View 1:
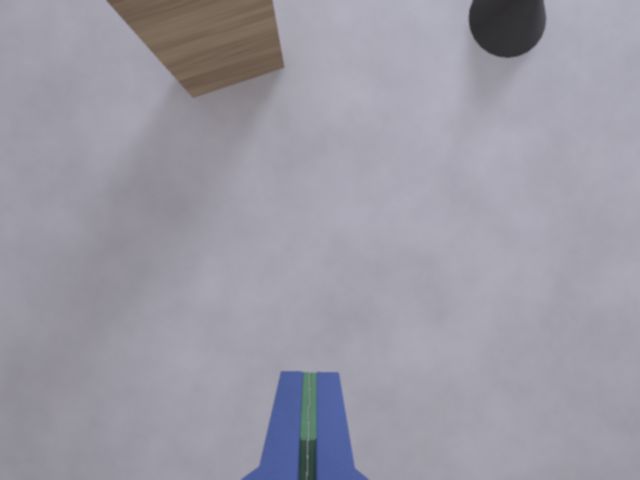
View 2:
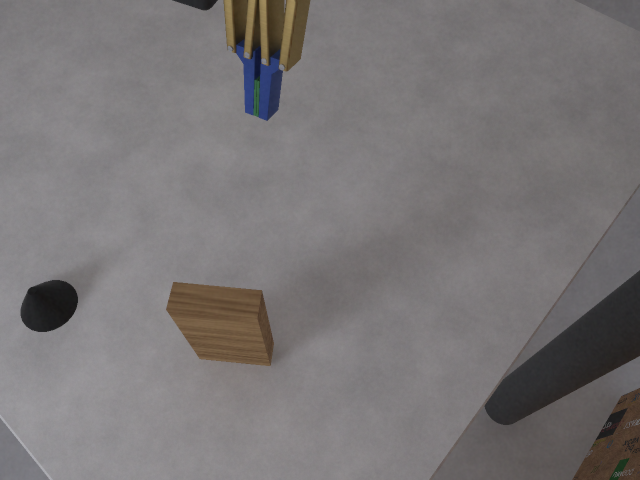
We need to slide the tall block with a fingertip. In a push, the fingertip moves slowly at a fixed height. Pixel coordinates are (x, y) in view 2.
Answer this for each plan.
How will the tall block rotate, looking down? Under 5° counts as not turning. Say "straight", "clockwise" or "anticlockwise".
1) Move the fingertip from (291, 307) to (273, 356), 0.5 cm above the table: clockwise
